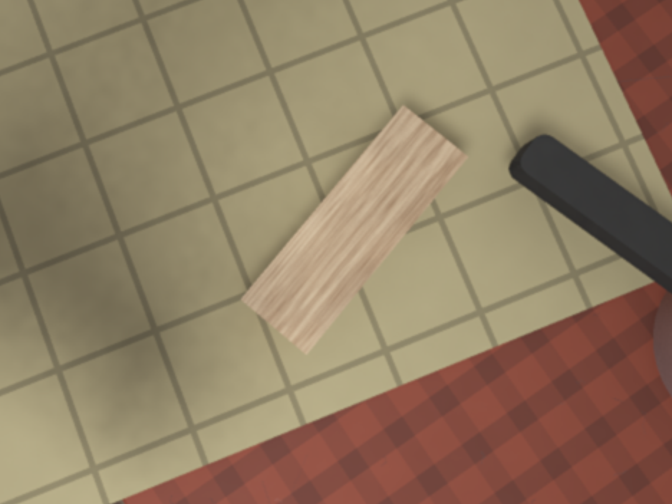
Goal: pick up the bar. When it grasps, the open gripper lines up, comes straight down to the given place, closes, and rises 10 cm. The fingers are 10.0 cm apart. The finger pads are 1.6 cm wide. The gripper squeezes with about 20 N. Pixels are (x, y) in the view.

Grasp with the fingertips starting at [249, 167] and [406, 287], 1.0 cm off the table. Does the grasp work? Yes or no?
Yes
